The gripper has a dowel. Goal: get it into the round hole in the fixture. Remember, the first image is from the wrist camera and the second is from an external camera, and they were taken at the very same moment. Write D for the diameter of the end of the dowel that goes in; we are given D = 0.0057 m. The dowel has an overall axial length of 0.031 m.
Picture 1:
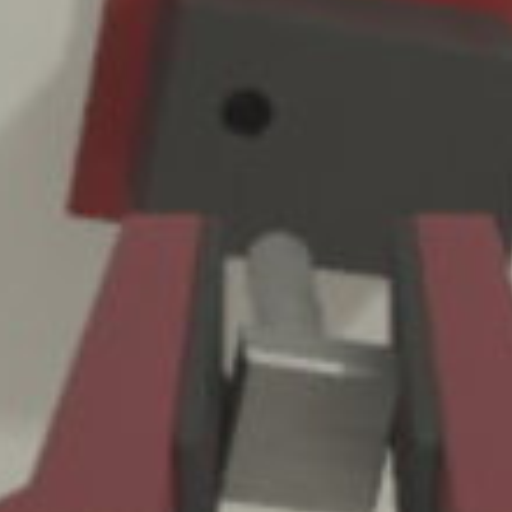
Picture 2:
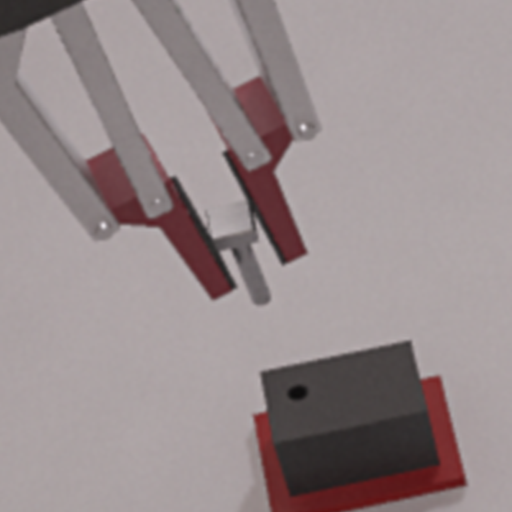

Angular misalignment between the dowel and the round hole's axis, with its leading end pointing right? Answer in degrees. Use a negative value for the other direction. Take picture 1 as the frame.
4
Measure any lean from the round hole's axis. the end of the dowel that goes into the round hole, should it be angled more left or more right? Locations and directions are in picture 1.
left
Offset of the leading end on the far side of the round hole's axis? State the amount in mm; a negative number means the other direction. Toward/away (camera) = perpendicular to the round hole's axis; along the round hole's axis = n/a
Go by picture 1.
0.4
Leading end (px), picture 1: (277,263)
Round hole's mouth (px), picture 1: (246,114)
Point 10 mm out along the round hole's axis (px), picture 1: (257,141)
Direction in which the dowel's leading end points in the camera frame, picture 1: [-0.09, -0.24, 0.97]
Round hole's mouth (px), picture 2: (297,392)
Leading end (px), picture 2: (261,298)
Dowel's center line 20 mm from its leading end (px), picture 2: (241,248)
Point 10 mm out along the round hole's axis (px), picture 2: (290,369)
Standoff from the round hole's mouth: 41.4 mm
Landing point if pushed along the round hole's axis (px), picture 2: (291,398)
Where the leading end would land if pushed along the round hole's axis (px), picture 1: (227,125)
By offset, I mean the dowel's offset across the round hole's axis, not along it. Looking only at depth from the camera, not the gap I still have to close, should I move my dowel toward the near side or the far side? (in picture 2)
Toward the far side.
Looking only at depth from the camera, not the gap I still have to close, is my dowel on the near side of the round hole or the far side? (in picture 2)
It's on the near side.
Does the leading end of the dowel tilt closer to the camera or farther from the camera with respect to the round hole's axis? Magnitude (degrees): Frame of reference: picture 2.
2° farther
